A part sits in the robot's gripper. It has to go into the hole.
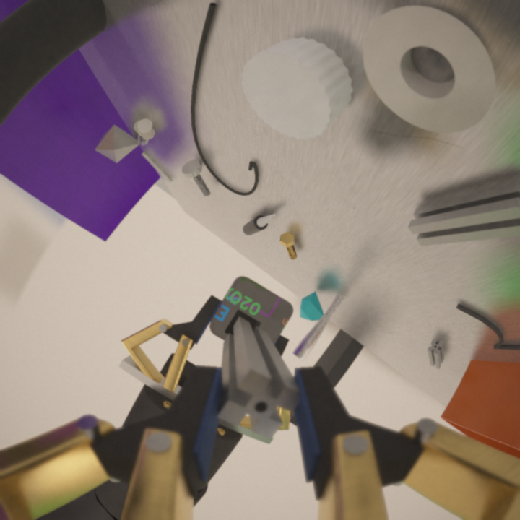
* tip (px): (244, 337)
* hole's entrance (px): (242, 327)
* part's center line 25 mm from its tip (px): (248, 354)
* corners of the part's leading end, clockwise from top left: (239, 316), (266, 331), (250, 357), (223, 342)
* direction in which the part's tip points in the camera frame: [-0.09, 0.03, 1.00]
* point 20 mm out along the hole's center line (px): (244, 336)
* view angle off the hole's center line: 13.3 degrees
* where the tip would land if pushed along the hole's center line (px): (242, 327)
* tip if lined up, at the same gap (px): (244, 337)
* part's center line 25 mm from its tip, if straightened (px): (248, 354)
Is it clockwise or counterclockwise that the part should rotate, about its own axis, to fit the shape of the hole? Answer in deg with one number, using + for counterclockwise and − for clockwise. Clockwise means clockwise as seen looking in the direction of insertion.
0.0
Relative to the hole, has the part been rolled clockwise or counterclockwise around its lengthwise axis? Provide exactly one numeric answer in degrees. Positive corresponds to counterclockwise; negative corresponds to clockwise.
0.0
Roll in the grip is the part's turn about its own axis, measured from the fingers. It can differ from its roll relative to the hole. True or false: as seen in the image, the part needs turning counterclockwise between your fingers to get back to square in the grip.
True
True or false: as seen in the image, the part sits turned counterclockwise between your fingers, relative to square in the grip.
False
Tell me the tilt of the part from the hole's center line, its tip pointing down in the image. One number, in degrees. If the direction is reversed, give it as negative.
-0.1
